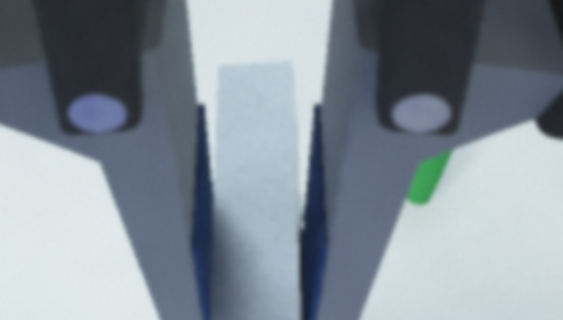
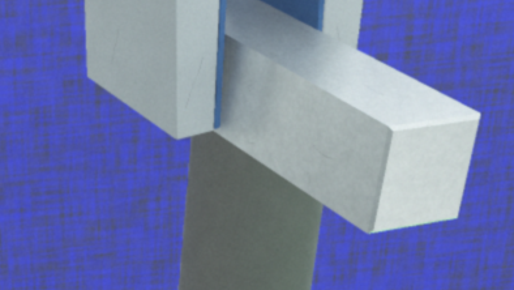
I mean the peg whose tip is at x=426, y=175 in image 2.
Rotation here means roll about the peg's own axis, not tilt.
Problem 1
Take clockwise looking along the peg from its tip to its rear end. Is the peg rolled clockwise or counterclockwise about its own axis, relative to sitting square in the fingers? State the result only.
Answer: Clockwise
